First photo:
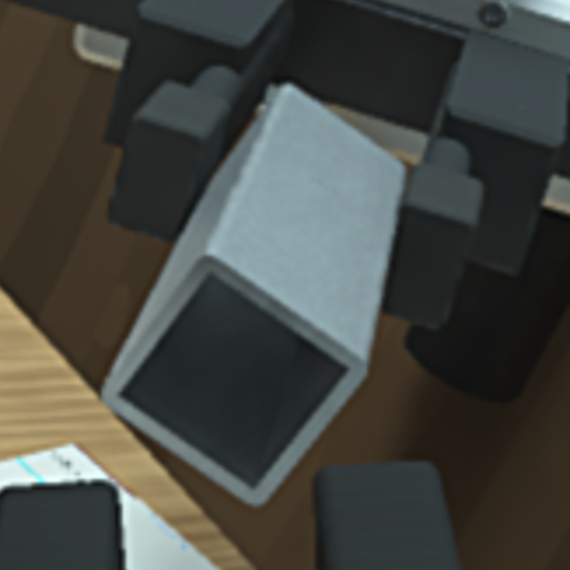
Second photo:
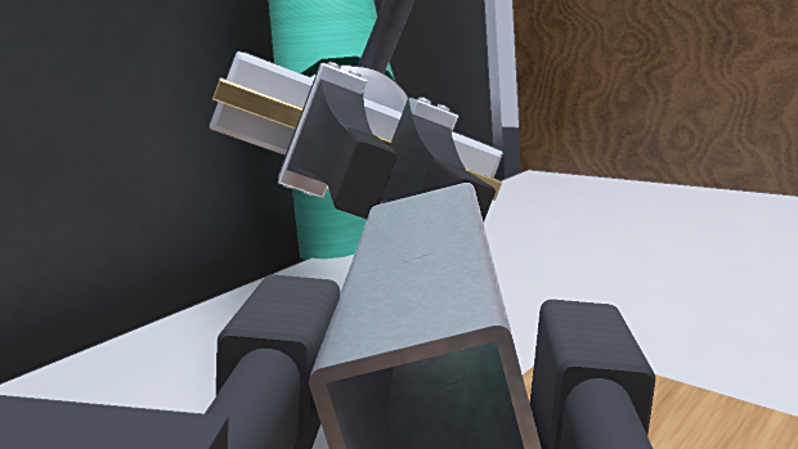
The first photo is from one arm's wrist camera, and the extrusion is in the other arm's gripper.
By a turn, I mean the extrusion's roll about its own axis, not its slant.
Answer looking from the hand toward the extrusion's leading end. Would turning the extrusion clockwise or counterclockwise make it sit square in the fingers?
Clockwise
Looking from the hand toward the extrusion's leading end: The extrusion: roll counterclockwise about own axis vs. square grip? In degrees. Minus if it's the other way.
19
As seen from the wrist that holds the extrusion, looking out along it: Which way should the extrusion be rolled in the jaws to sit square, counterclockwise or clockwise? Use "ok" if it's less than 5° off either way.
Clockwise
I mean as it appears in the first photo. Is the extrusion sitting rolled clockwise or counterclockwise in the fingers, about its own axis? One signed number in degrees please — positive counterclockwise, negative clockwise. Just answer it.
-19
